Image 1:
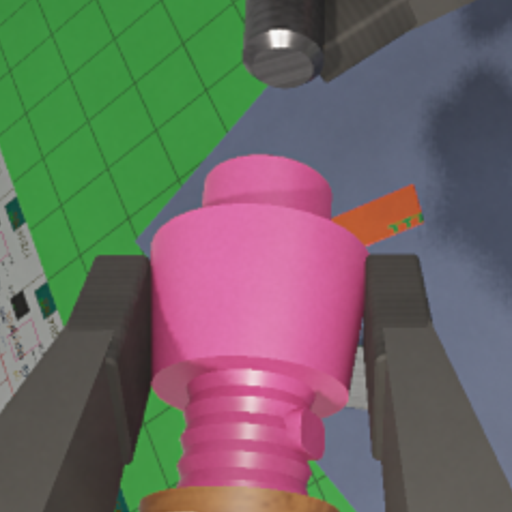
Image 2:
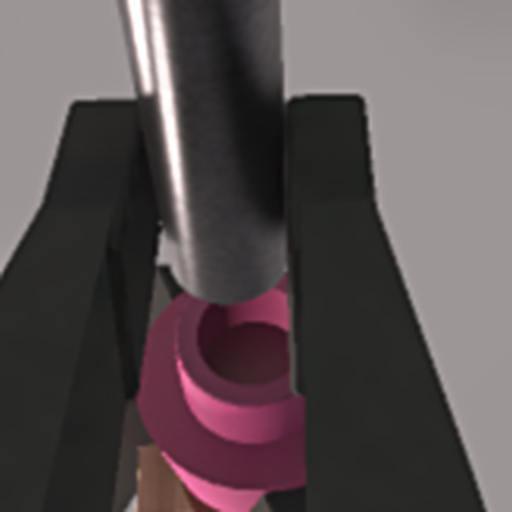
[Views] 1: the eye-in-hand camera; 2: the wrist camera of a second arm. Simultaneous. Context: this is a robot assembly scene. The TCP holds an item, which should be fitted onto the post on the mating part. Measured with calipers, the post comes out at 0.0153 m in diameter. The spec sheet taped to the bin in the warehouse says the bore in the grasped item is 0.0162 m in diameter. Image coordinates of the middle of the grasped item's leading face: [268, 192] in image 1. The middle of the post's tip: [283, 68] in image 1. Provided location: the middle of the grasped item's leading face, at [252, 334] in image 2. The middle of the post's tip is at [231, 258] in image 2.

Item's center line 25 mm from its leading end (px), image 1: [257, 319]
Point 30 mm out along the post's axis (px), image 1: [278, 203]
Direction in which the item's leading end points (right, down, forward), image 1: [0.02, -0.90, 0.43]
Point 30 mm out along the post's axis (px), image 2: [244, 362]
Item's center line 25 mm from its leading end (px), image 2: [257, 400]
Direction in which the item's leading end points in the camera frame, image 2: [0.02, -0.52, -0.86]
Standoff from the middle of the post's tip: 2.61 cm
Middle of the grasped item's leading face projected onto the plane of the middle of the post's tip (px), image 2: [242, 240]
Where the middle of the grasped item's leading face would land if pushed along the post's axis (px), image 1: [273, 76]
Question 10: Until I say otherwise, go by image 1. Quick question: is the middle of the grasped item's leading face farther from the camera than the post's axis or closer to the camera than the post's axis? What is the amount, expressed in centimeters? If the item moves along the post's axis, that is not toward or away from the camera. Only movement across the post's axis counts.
0.24 cm farther
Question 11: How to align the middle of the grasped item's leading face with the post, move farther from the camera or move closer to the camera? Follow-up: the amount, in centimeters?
0.24 cm closer
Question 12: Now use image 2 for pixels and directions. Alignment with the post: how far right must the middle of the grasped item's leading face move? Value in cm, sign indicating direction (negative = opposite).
-0.16
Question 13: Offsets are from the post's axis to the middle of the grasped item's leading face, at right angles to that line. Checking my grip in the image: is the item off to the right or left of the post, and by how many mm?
Right, 1.6 mm
